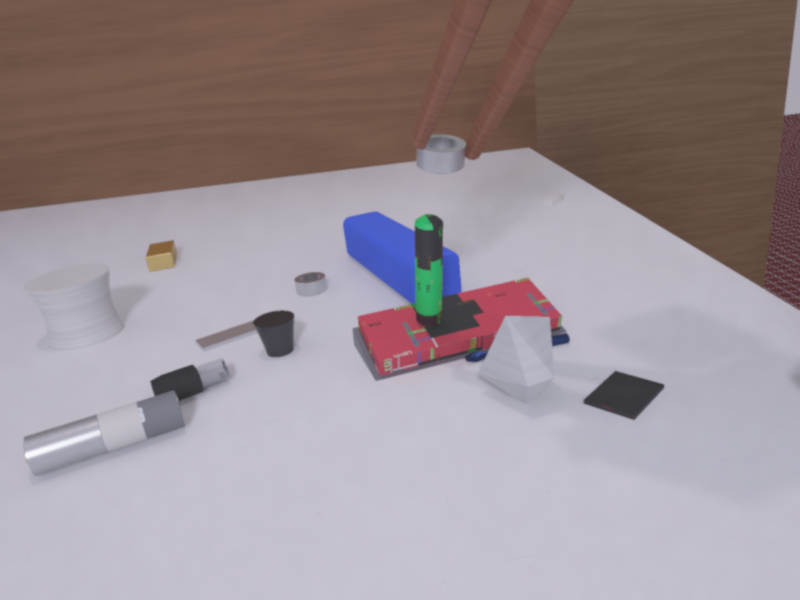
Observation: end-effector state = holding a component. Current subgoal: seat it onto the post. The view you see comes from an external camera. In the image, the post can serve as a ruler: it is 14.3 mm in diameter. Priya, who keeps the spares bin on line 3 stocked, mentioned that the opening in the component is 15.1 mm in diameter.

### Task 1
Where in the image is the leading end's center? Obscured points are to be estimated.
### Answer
[440, 164]

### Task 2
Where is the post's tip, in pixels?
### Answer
[428, 219]

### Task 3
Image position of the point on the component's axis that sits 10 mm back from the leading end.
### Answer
[441, 143]

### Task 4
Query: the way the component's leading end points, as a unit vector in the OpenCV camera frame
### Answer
[-0.02, 0.82, 0.57]

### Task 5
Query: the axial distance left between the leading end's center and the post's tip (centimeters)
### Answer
2.80

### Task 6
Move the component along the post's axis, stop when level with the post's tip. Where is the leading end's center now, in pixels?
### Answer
[439, 217]

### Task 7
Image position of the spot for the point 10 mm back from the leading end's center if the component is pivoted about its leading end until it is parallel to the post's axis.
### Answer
[440, 144]

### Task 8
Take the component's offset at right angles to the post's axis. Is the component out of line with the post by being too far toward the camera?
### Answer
No

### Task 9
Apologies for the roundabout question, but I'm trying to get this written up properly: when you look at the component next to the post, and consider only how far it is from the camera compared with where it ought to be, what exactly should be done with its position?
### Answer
Move it closer to the camera

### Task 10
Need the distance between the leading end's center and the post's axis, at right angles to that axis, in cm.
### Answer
0.57
